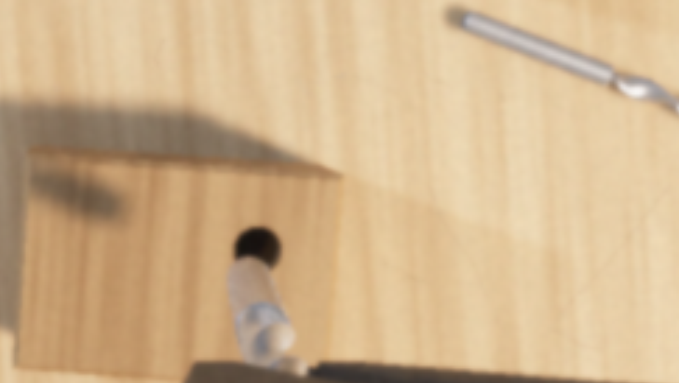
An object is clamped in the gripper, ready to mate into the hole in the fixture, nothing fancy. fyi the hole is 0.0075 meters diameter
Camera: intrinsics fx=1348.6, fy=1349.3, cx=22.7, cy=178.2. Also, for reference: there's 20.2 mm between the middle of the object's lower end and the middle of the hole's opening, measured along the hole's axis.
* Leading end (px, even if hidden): (248, 279)
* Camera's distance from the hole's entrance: 20.9 cm
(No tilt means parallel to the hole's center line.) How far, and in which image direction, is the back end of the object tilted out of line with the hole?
3° to the left
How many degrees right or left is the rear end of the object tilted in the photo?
3° left.
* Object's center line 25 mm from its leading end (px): (258, 313)
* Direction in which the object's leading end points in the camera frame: [0.12, -0.09, 0.99]
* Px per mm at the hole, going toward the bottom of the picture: 6.5
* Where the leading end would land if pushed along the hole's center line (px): (234, 259)
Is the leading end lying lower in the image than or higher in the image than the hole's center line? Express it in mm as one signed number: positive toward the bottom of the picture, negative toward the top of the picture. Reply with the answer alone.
1
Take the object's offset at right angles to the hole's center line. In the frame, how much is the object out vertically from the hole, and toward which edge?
1 mm, toward the bottom edge
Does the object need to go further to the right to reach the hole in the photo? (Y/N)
Y
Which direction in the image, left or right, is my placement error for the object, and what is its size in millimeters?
Left, 3 mm
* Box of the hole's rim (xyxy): [232, 225, 282, 274]
